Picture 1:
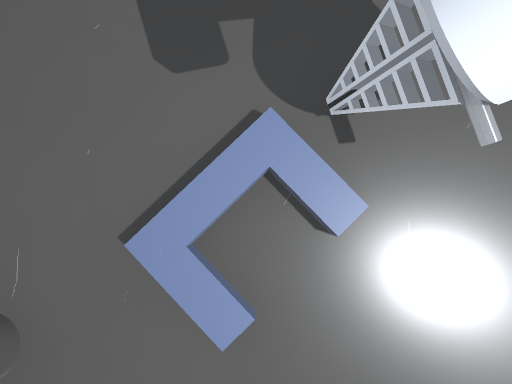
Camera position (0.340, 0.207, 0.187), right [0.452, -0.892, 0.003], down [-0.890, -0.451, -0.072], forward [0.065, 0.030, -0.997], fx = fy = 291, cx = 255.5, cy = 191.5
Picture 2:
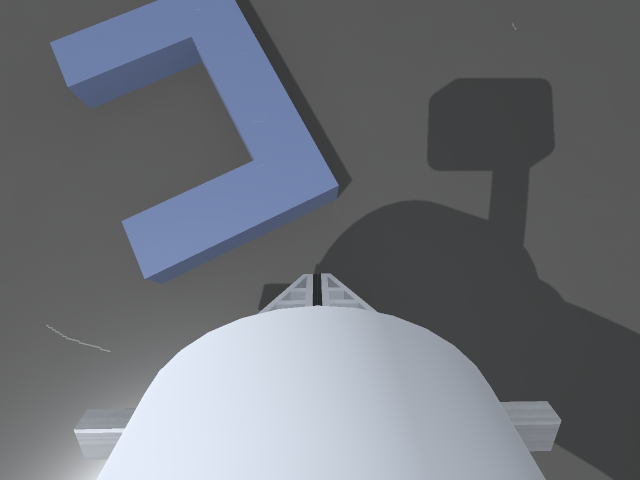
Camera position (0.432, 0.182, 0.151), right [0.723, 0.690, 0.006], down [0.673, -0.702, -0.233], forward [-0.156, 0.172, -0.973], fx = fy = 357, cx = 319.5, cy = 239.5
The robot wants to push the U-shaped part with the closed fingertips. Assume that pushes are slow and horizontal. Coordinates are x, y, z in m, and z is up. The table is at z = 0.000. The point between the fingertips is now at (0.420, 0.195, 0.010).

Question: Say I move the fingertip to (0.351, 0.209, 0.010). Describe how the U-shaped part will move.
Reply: It slides along with almost no turn.
